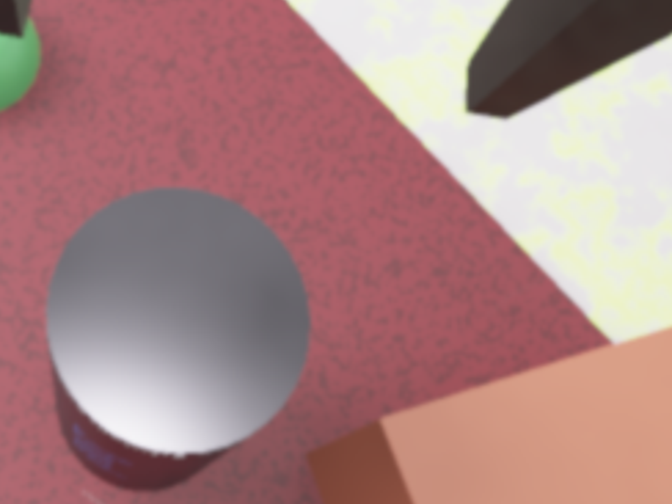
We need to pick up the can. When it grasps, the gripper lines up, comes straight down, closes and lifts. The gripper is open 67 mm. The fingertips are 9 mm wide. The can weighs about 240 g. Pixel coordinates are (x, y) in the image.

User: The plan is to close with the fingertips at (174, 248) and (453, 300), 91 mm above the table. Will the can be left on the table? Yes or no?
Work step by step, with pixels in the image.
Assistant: Way in: a finger hits the can at (169, 187).
Answer: Yes
